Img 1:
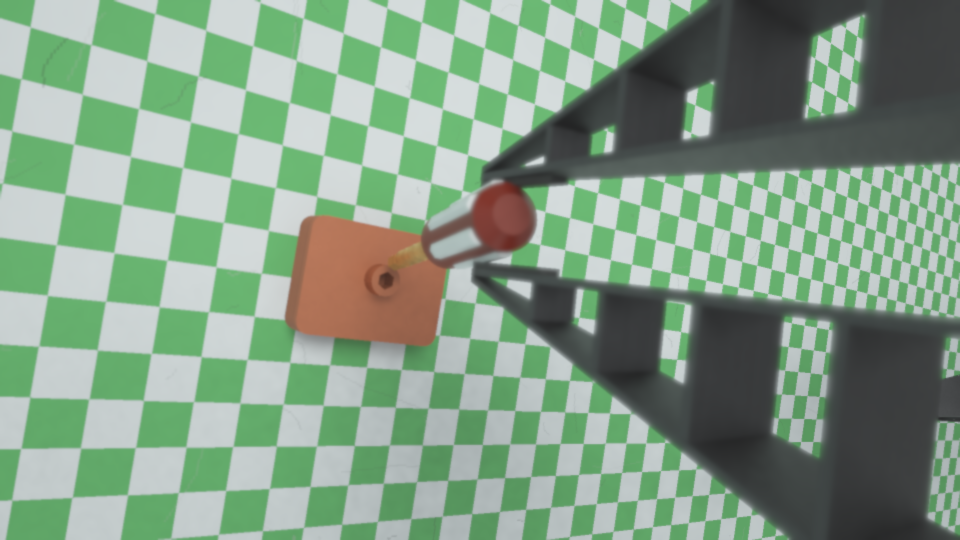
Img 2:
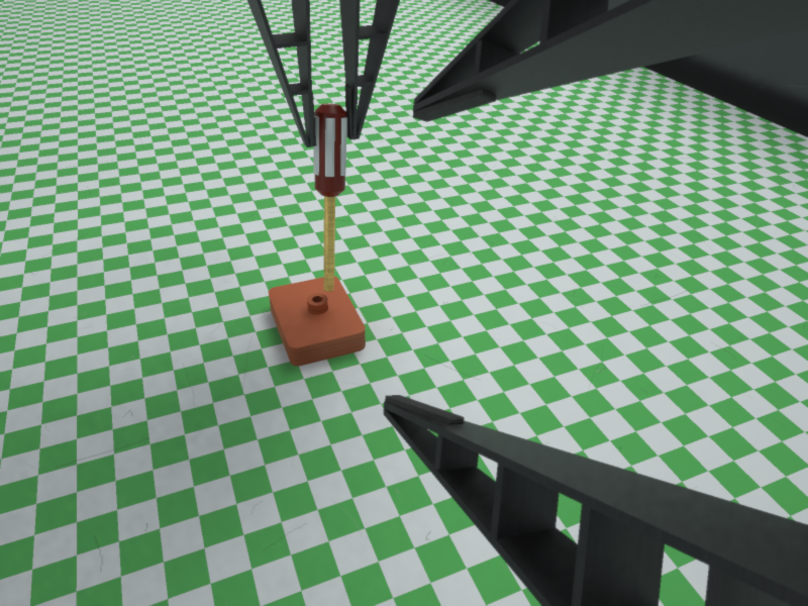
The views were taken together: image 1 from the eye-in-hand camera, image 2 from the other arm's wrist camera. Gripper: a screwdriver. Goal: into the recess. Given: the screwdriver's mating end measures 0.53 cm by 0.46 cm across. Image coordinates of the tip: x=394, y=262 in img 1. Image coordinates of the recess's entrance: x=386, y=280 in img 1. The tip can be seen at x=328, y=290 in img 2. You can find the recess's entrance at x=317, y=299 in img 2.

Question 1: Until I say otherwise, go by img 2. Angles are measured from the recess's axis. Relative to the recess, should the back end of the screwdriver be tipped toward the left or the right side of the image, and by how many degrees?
Toward the left side, 3.8 degrees
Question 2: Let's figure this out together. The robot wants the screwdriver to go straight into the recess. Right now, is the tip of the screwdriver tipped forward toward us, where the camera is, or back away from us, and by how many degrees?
Forward toward us, 14.3 degrees.
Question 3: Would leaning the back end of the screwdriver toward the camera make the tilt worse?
No
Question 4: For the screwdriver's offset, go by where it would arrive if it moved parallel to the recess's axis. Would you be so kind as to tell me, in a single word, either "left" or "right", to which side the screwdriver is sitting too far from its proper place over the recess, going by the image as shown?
right
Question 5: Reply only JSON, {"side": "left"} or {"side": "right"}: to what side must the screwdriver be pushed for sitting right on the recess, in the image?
{"side": "left"}
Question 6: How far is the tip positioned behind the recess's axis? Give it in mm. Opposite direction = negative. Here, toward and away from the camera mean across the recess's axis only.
1.4
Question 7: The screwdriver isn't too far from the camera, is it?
Yes, it is.
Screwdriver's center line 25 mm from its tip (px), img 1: x=417, y=253
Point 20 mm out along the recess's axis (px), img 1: x=415, y=285
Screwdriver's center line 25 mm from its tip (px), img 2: x=329, y=241
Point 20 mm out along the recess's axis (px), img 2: x=314, y=265
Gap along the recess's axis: 3.9 mm
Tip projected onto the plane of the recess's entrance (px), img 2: x=329, y=296
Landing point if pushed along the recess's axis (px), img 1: x=389, y=261
